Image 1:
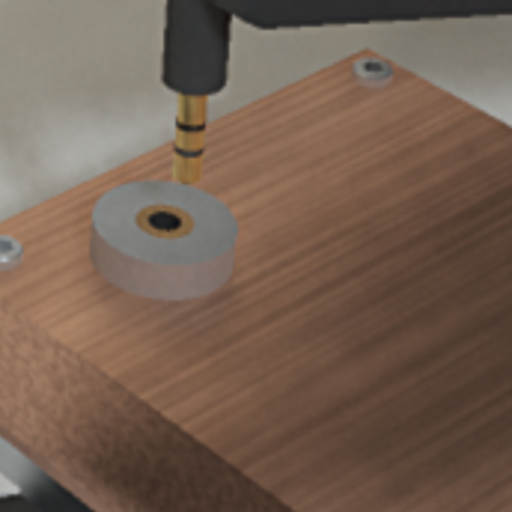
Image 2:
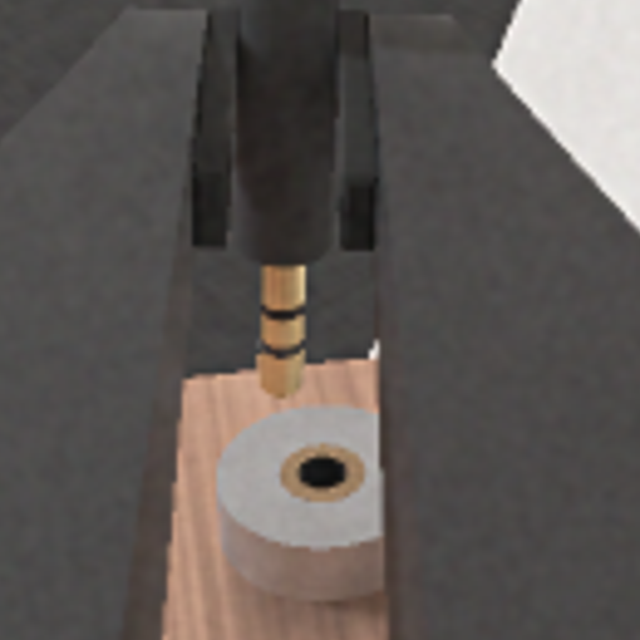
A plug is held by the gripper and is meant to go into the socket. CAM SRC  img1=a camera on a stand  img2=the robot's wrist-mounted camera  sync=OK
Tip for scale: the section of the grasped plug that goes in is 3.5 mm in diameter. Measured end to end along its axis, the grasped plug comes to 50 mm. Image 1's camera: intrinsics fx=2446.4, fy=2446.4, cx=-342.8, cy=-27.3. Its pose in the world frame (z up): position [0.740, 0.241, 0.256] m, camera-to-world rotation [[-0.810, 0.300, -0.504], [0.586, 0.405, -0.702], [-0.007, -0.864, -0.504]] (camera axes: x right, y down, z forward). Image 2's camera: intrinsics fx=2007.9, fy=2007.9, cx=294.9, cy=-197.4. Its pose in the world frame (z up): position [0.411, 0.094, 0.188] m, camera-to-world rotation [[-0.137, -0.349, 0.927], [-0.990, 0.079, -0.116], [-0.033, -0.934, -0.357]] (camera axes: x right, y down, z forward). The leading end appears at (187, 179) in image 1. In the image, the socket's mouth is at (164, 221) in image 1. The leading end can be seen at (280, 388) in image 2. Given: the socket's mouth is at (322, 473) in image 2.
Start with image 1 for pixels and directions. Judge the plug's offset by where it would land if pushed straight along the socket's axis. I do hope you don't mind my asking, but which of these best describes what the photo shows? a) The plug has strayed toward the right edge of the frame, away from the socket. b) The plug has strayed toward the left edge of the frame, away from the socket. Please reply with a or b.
a
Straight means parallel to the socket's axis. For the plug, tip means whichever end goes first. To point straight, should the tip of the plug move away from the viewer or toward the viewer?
away
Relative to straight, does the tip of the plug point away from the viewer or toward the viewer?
toward
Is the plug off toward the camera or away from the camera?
toward the camera
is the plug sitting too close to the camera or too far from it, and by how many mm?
too close to the camera, 2.5 mm
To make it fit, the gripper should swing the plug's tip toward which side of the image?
Left
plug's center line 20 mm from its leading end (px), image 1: (197, 35)
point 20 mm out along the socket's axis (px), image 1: (181, 86)
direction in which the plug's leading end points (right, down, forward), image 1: [0.04, 0.88, 0.47]
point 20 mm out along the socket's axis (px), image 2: (315, 268)
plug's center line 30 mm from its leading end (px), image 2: (287, 60)
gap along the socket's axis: 8.4 mm
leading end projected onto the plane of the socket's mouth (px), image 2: (284, 472)
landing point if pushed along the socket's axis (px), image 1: (180, 235)
